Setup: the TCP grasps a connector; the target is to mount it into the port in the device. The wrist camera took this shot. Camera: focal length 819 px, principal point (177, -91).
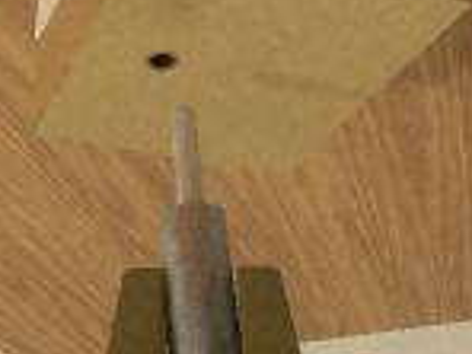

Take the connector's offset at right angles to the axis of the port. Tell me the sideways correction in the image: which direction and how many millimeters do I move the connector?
Left, 3.0 mm

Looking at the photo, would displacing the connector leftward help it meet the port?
Yes

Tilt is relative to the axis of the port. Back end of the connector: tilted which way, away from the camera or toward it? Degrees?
Toward the camera, 3°

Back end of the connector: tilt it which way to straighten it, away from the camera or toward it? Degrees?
Away from the camera, 3°

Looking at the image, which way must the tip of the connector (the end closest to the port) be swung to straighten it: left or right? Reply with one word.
right
